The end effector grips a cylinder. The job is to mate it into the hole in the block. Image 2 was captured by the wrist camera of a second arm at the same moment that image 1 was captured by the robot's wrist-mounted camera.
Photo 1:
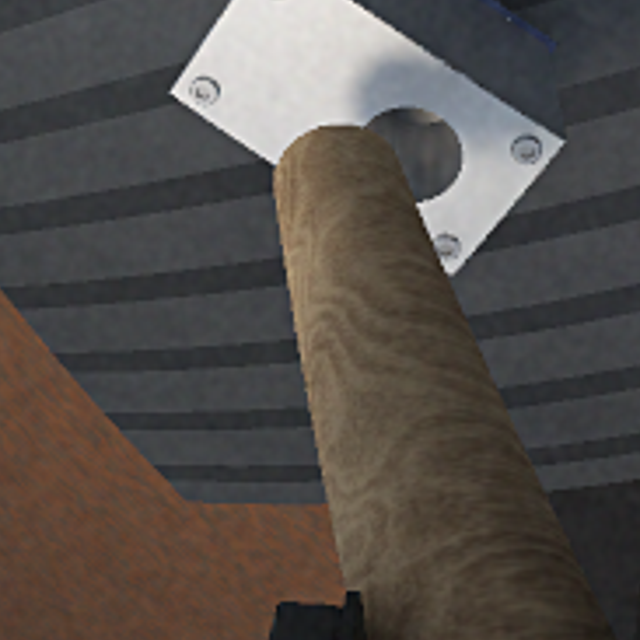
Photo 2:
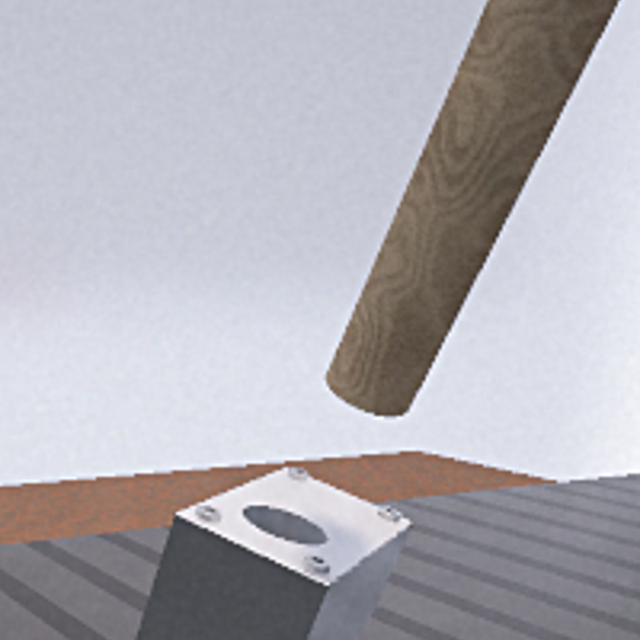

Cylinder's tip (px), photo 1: (338, 180)
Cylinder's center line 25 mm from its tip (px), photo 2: (417, 285)
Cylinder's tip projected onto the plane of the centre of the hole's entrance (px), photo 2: (317, 519)

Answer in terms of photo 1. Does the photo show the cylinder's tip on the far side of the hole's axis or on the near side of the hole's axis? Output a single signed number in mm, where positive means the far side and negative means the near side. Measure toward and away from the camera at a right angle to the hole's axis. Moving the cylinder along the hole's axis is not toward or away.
-8.1

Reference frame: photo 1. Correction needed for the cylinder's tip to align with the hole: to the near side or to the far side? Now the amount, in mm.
8.1 mm to the far side
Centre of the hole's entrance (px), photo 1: (408, 156)
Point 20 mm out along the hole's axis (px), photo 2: (315, 442)

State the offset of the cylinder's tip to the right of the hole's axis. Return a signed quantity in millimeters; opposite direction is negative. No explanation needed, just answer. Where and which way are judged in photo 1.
-10.9

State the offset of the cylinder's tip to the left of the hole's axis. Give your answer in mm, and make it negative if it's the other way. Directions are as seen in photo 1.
10.9
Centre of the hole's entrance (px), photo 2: (284, 524)

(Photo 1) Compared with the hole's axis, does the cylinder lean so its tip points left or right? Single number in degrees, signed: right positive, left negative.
-15

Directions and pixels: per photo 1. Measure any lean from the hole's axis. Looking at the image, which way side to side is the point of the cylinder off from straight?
Left
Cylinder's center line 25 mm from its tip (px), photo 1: (362, 265)
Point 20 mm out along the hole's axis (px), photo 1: (400, 204)
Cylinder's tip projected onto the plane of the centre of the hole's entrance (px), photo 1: (361, 105)
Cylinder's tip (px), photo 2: (367, 391)

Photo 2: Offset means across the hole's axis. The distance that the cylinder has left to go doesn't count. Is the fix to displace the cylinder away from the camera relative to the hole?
No

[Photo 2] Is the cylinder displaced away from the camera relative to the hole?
Yes
